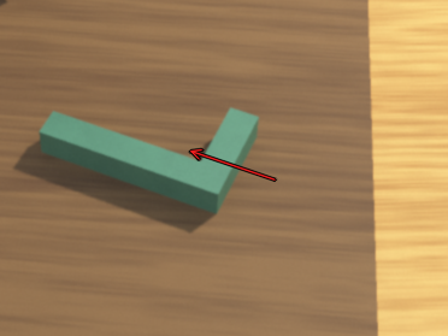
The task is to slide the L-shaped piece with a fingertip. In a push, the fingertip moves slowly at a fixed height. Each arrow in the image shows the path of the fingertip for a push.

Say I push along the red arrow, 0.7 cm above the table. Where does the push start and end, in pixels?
From [274, 179] to [191, 151]

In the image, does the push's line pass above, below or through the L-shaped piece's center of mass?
Above it

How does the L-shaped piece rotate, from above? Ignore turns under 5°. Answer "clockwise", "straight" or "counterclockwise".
counterclockwise
